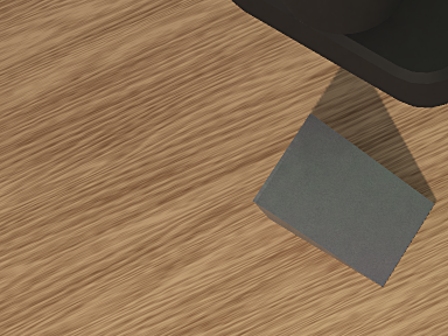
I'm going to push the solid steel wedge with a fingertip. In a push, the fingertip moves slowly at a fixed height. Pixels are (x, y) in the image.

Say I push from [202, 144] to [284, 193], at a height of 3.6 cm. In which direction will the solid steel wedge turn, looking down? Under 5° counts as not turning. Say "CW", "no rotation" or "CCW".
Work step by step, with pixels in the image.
In the image, it goes mostly right.
The center of mass is at [332, 195]. Projected to the push's height, it's at [327, 187].
The push's line passes below the center of mass.
Pushing right, below the center of mass, turns it counterclockwise.
Answer: CCW
